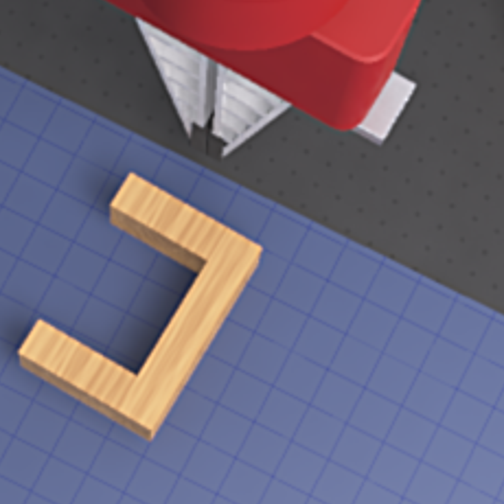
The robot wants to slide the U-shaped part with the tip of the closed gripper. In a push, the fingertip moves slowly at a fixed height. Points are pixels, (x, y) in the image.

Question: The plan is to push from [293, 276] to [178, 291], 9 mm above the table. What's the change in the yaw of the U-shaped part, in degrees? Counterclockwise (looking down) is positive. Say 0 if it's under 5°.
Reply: 24
